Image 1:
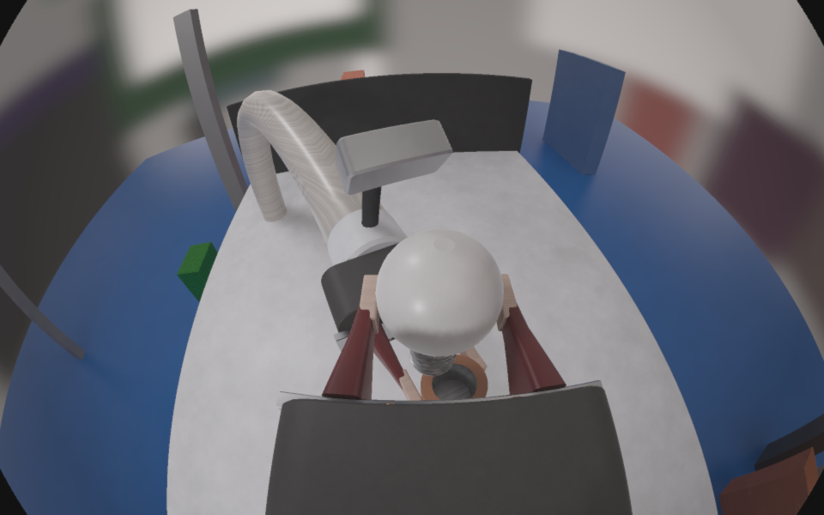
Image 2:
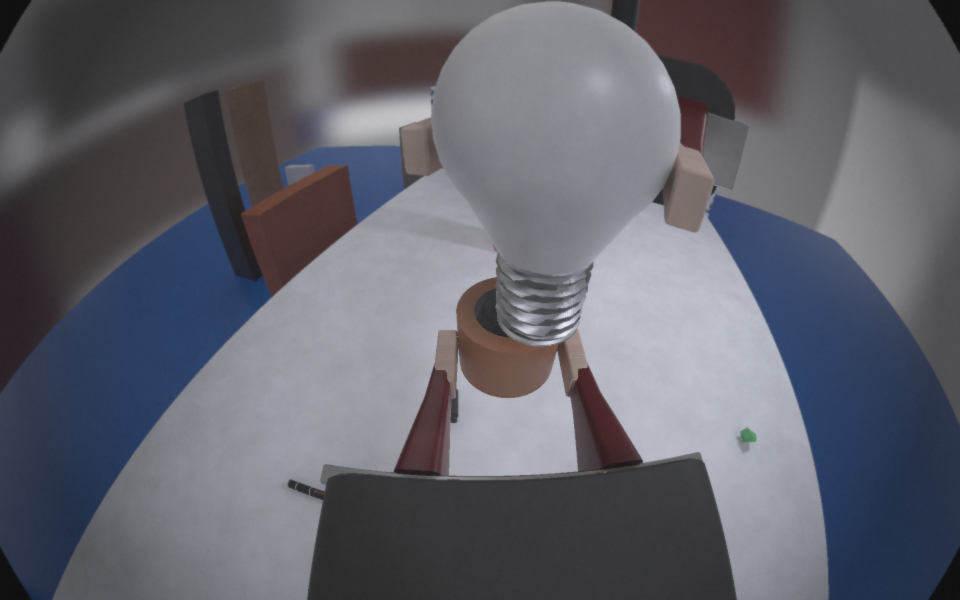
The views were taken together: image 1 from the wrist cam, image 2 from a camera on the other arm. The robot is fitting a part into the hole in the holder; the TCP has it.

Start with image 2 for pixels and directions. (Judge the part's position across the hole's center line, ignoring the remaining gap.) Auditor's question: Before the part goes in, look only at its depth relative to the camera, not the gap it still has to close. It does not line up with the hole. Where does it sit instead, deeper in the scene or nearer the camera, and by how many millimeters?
Nearer the camera, 15.1 mm
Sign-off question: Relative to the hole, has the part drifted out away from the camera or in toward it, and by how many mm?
In toward the camera, 15.1 mm
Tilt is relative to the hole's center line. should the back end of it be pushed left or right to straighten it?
right
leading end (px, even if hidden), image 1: (432, 356)
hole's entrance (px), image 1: (454, 383)
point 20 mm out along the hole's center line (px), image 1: (458, 369)
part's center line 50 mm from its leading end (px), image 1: (438, 303)
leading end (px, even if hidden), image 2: (537, 316)
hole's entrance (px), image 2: (510, 310)
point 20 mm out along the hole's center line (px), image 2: (514, 265)
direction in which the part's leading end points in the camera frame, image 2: [0.03, 0.75, 0.67]
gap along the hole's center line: 13.1 mm
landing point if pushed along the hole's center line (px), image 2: (533, 344)
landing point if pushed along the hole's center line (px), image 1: (431, 366)
